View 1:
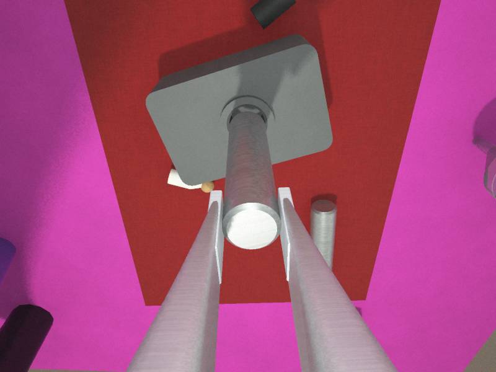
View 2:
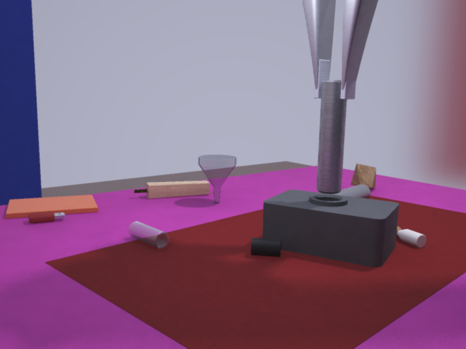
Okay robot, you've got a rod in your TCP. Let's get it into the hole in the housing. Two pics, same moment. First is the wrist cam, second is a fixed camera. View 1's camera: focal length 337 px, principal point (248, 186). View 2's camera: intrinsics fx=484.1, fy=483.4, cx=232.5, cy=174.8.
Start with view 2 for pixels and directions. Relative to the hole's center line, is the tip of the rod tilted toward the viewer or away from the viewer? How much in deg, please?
0°
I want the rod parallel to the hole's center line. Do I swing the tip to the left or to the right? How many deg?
0°
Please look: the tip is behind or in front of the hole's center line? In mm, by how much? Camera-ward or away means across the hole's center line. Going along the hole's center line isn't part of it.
0.0 mm
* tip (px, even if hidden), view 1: (247, 127)
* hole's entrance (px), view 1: (247, 124)
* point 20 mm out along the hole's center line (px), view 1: (247, 135)
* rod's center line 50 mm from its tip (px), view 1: (248, 160)
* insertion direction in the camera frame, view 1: [-0.02, -0.53, 0.85]
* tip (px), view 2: (328, 191)
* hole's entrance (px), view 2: (328, 197)
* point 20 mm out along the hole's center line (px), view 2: (329, 178)
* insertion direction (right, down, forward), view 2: [-0.02, 0.98, 0.18]
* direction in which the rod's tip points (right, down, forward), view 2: [-0.02, 0.98, 0.18]
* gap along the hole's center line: 6.4 mm
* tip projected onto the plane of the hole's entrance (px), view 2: (328, 197)
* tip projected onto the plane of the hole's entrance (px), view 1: (247, 124)
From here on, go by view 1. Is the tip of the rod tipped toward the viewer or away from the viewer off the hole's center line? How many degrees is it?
0°
